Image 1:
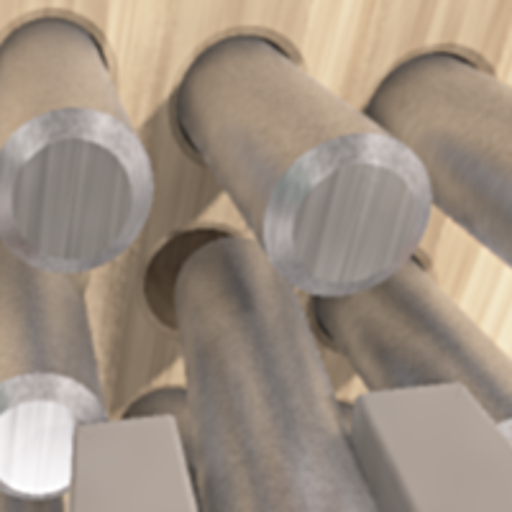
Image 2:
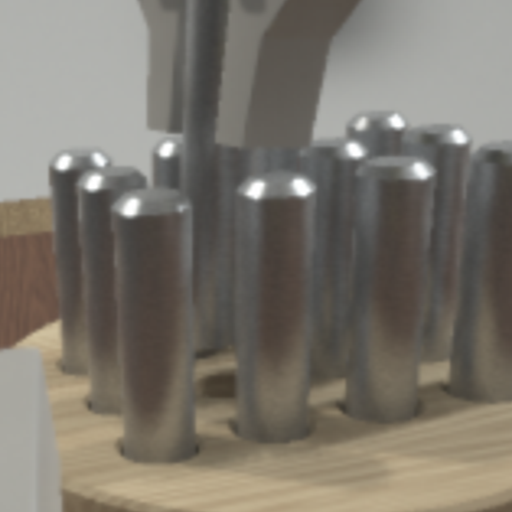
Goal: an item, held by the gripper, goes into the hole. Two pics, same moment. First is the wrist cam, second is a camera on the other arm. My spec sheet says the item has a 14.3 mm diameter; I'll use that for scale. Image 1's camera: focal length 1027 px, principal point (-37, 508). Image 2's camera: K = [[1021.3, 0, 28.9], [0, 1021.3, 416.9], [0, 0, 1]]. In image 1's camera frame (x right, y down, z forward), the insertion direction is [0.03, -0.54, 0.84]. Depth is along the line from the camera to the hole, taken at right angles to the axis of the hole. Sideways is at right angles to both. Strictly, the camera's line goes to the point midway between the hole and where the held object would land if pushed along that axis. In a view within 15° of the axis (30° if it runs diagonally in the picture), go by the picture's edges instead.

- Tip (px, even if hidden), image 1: (229, 285)
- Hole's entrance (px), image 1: (200, 284)
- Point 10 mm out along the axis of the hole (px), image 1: (212, 312)
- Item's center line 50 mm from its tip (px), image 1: (281, 493)
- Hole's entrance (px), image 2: (225, 382)
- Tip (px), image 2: (206, 343)
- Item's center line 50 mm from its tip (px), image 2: (219, 115)
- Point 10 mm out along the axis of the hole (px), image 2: (224, 340)
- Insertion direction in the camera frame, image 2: [0.08, 0.91, 0.41]
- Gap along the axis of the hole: 9.4 mm
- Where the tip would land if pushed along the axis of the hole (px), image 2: (207, 382)
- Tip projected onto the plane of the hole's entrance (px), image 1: (217, 260)
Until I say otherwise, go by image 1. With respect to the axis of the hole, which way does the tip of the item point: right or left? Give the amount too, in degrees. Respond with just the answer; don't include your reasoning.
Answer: Right, 5 degrees
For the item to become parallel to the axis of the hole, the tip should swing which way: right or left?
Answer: Left
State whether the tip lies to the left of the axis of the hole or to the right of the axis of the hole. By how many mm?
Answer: Right, 3.4 mm
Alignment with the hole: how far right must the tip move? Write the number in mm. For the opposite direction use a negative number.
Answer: -3.4
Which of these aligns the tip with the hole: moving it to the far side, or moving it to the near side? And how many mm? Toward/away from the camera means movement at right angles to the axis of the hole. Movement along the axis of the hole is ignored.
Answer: Far side, 2.0 mm
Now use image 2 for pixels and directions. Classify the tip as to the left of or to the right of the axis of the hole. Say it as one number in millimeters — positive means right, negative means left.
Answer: -4.0
